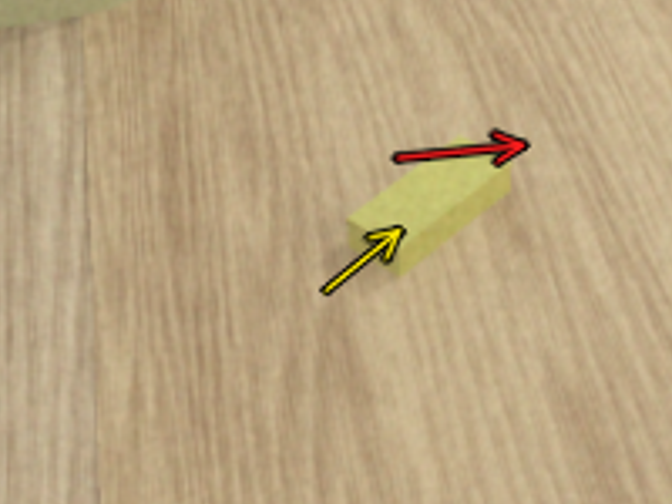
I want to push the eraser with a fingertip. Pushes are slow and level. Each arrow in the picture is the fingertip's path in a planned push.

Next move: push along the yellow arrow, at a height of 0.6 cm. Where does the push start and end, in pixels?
From [325, 290] to [398, 231]

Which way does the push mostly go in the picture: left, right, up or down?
right

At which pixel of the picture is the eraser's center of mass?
[431, 203]

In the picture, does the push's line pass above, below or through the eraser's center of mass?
Through it

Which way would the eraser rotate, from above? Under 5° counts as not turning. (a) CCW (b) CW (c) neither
c
